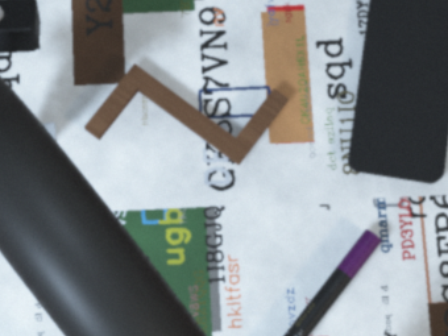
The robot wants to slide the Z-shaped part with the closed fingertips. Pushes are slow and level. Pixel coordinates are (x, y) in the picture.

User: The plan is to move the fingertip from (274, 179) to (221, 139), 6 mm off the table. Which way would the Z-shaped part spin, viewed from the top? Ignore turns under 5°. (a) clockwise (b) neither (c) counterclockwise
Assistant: b
